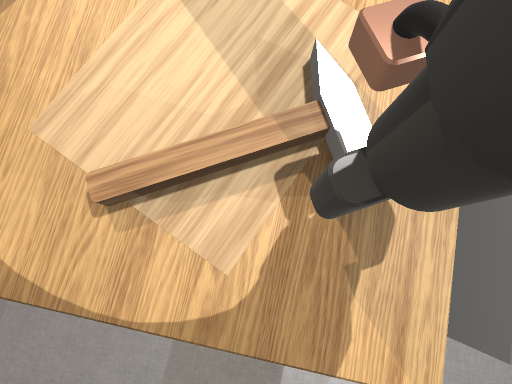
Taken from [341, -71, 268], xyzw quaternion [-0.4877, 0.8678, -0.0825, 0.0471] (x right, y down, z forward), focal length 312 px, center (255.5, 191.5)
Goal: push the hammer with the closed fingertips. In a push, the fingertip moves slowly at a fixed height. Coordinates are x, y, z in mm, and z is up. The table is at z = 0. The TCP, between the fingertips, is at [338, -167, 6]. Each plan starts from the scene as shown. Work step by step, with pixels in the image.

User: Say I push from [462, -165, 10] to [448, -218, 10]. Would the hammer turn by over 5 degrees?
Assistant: Center of mass: [327, 119]
Path: [275, 80] to [332, 65]
Looking along the push, its line passes 51 mm left of the center of mass.
Pushing on the left turns it clockwise.
Answer: Yes

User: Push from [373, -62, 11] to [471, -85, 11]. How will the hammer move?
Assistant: Center of mass: [327, 119]
Path: [226, 224] to [192, 115]
Looking along the push, its line passes 110 mm left of the center of mass.
Pushing on the left turns it clockwise.
Answer: It slides, and turns clockwise by about 30° (seen from above).

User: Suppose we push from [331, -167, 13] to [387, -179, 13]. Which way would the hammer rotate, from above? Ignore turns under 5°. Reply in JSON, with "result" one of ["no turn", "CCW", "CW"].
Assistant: Center of mass: [327, 119]
Path: [361, 201] to [336, 139]
Looking along the push, its line passes 1 mm right of the center of mass.
That leaves almost no lever to turn it.
Answer: {"result": "no turn"}

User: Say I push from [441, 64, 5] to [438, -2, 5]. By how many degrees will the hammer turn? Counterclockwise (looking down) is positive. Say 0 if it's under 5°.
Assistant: Center of mass: [327, 119]
Path: [56, 233] to [128, 196]
Looking along the push, its line passes 25 mm left of the center of mass.
The fingertip meets that side 37° from head-on, so it slides along it, and the force ends up near the center of mass.
Answer: 0
